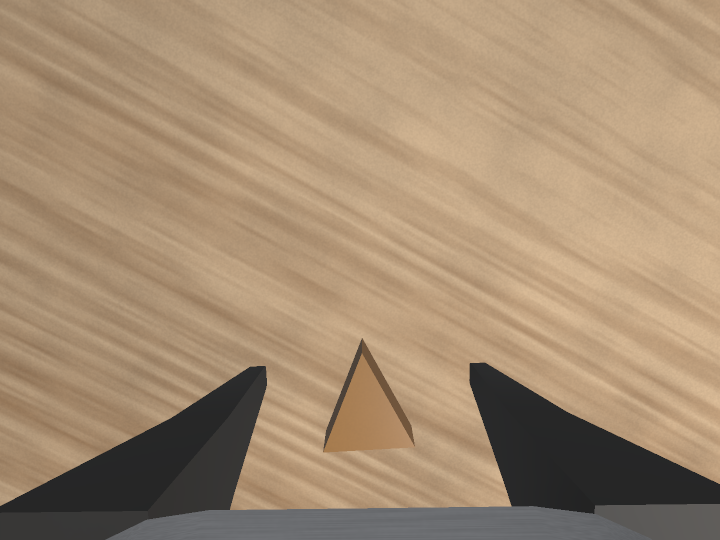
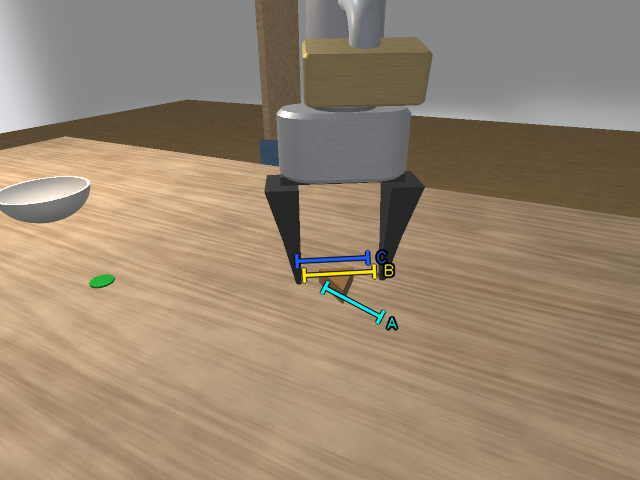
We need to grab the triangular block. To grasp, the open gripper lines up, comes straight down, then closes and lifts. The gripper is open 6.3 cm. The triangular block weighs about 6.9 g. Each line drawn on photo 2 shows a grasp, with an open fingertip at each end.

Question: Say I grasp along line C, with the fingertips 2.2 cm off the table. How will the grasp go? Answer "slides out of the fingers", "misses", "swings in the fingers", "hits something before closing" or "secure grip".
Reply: misses

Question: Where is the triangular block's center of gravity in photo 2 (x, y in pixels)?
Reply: (338, 281)
